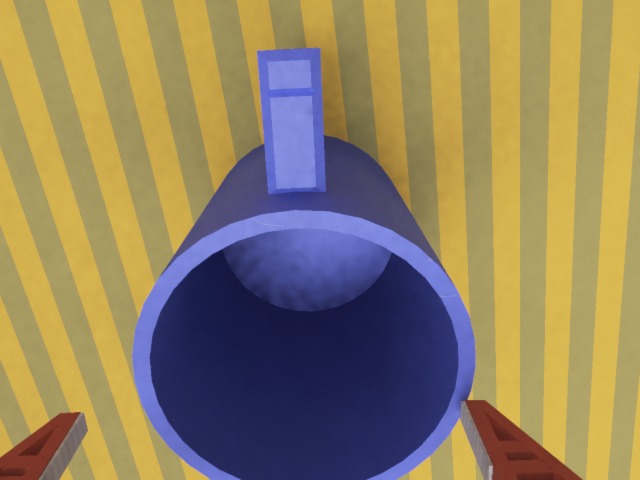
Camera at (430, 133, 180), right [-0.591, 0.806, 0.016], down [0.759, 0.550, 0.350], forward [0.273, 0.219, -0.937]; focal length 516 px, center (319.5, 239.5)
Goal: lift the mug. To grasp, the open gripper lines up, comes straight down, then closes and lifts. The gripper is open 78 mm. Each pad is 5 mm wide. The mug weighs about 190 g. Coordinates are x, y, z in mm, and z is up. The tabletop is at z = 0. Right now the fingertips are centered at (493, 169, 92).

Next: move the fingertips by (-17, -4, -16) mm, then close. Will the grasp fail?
No.
